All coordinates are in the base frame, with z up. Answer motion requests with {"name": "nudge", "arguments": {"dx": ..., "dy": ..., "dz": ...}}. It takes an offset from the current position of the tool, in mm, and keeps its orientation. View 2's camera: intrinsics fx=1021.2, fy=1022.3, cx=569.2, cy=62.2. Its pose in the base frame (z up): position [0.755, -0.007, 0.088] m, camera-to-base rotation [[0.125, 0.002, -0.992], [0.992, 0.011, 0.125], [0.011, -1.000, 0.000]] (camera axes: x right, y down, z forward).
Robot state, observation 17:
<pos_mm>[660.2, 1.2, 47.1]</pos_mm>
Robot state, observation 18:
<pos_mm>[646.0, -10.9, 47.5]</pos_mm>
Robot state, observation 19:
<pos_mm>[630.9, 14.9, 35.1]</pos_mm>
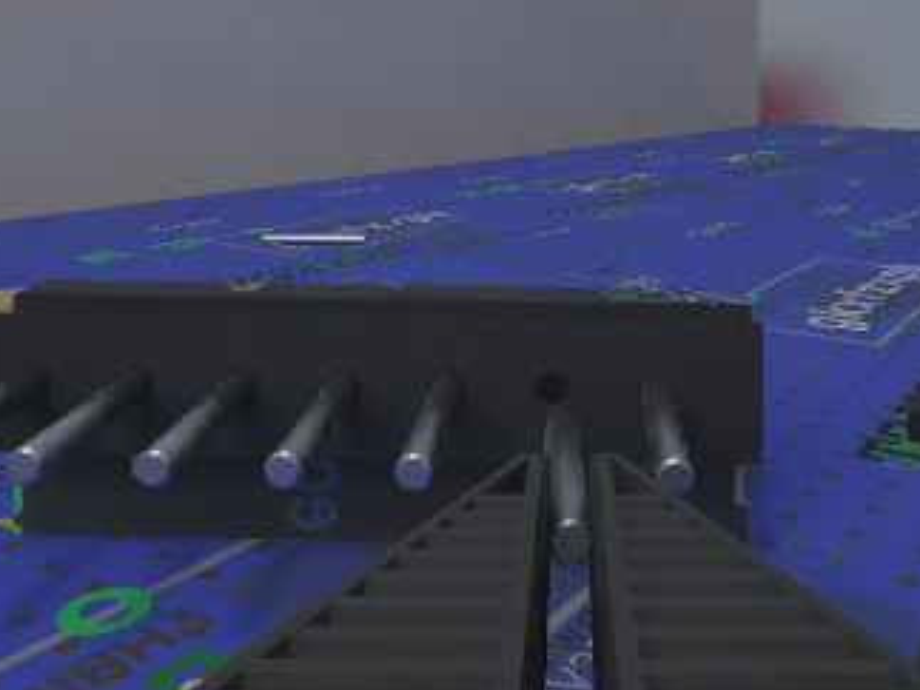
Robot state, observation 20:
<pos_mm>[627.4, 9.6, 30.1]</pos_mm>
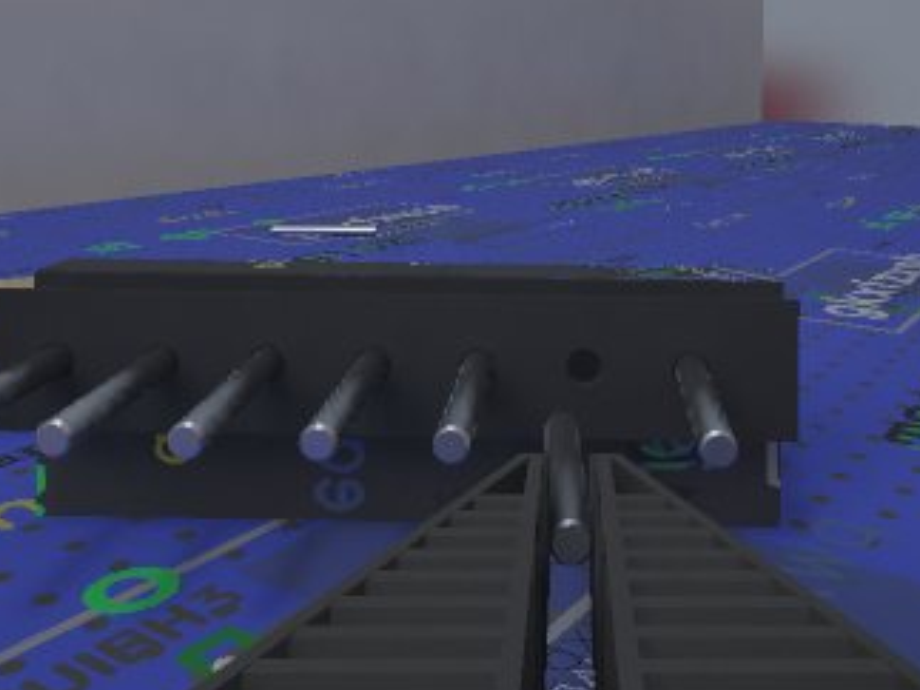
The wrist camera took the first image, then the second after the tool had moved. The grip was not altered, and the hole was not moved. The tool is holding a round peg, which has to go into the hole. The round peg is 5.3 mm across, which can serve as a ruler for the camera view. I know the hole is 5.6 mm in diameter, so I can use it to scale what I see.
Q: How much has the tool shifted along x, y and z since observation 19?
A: [-3.5, -5.3, -5.0]
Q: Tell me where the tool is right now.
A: [627.4, 9.6, 30.1]
